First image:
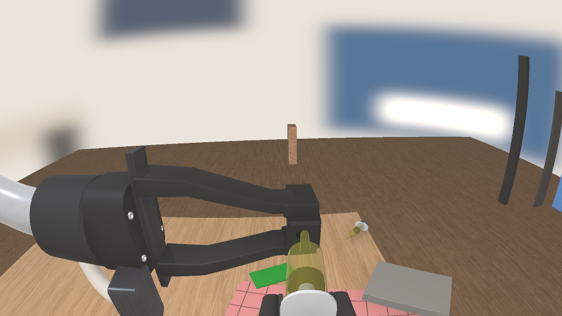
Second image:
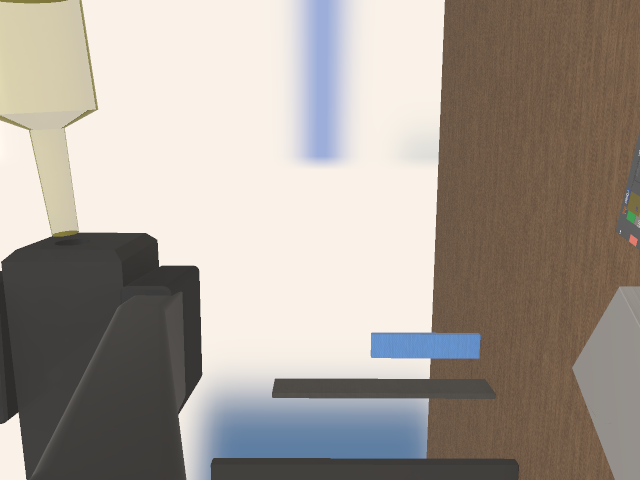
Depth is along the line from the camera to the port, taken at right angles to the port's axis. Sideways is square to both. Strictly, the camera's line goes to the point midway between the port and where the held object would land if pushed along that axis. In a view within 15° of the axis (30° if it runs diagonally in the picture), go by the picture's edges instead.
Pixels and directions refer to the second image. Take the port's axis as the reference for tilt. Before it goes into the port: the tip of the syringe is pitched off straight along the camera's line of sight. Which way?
Away from the lens
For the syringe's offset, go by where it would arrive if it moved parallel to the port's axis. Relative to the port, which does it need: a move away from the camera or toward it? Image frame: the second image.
toward
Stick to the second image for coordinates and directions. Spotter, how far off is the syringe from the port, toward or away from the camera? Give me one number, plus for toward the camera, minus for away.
-2.4 mm
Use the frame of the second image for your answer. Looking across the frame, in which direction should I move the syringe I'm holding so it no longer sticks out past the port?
To the right.
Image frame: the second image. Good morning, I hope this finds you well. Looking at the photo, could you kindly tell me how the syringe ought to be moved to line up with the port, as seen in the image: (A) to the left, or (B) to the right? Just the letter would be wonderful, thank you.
B
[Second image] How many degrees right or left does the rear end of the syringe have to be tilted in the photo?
4° right.
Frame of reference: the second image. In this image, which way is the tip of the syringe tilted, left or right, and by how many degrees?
Right, 4 degrees
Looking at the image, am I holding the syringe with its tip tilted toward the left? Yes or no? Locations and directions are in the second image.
No
